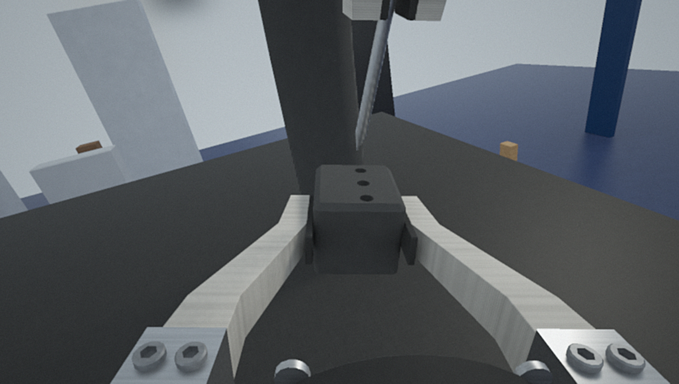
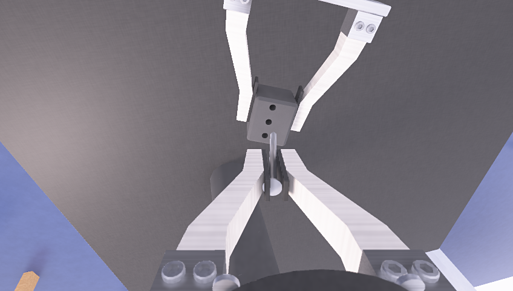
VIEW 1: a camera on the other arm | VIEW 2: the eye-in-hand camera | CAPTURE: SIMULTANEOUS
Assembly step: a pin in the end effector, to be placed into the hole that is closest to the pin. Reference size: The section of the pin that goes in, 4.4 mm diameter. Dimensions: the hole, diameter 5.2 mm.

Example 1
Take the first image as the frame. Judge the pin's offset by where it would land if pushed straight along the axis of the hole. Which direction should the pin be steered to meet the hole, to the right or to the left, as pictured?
It should be steered to the right.

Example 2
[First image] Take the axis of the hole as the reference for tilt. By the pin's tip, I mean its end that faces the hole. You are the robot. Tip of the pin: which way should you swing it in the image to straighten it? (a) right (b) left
a

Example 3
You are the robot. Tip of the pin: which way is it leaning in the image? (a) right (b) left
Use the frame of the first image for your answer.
b

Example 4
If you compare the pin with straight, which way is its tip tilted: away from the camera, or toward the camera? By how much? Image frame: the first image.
Away from the camera, 7 degrees

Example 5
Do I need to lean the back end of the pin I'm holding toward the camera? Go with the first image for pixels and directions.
No.
